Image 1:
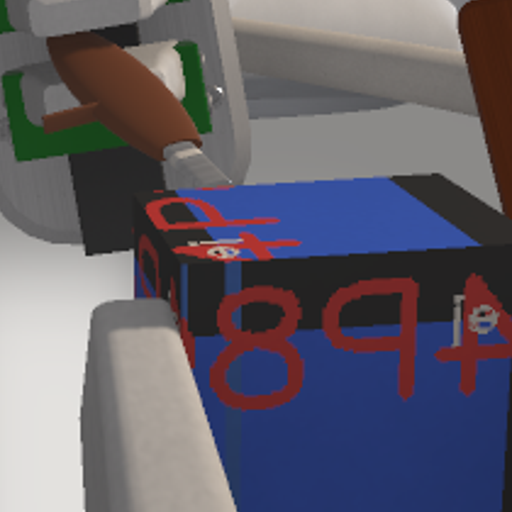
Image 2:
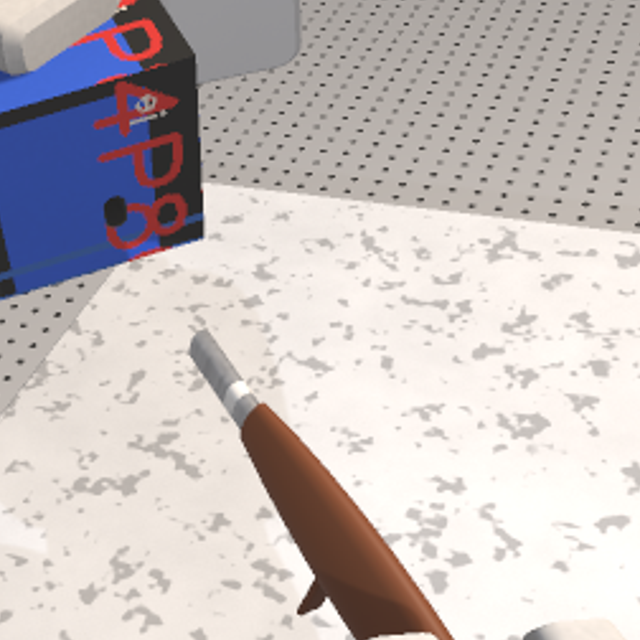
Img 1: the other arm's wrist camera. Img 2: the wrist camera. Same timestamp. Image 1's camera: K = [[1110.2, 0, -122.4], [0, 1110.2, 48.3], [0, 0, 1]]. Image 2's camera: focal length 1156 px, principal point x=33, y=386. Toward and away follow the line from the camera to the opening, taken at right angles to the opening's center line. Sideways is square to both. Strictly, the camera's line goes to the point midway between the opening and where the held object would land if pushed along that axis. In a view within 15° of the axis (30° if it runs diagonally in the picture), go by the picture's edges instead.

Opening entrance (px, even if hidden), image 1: x=230, y=300
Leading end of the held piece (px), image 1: x=215, y=188
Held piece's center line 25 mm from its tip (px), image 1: x=130, y=102
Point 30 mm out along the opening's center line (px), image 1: x=149, y=189
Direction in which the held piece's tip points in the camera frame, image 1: [0.19, 0.36, -0.91]
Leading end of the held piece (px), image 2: x=198, y=342
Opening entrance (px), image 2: x=115, y=212
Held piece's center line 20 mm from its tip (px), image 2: x=311, y=506
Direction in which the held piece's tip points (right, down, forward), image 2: [-0.44, -0.76, 0.48]
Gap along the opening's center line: 29.7 mm
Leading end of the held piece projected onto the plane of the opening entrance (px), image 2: x=107, y=162
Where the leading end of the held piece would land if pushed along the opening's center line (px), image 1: x=314, y=297
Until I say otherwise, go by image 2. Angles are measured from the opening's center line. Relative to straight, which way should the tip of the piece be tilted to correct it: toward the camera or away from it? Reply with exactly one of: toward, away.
away
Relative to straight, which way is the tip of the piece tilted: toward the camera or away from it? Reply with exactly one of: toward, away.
toward
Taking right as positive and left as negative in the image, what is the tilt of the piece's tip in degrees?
-7°
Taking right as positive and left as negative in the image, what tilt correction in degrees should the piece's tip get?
7°
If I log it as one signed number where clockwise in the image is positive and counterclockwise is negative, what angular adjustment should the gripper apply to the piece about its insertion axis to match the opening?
-8°
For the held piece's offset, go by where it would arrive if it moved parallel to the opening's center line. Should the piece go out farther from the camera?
Yes
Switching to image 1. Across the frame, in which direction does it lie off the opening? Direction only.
right
